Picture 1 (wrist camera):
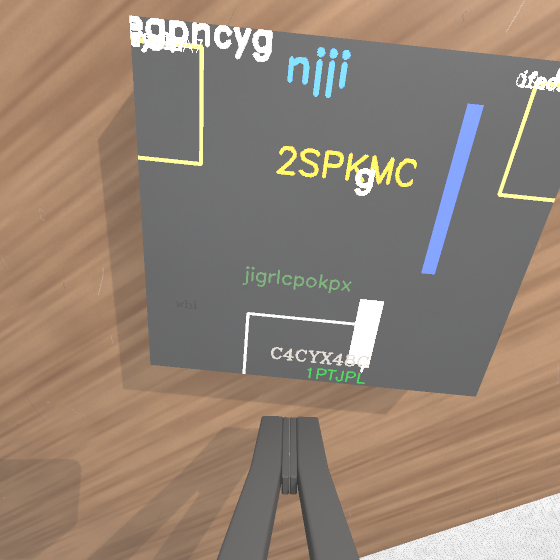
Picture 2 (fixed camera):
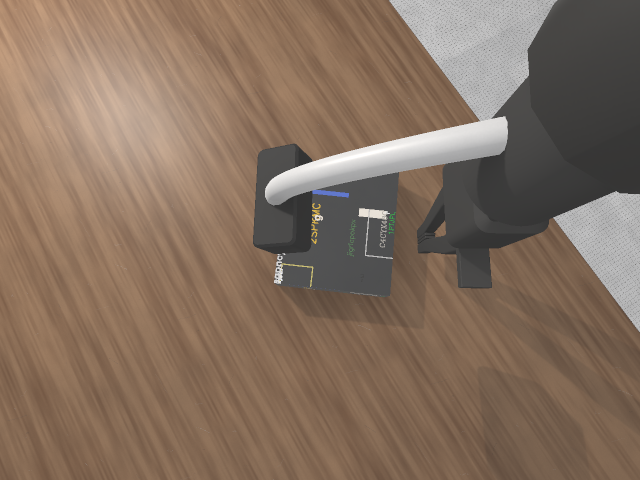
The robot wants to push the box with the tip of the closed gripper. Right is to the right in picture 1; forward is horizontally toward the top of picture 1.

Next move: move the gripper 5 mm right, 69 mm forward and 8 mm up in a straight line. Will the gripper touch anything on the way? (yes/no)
yes
